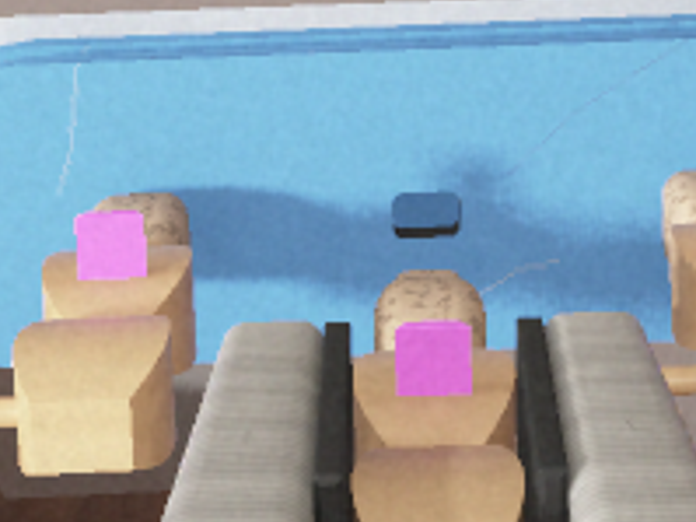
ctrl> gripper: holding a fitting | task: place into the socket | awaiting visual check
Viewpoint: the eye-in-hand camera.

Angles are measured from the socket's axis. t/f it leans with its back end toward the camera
false

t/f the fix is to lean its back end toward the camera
true

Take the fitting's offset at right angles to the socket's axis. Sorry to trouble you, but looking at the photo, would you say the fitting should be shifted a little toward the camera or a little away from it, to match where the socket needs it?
toward

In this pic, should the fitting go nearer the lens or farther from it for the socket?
Nearer
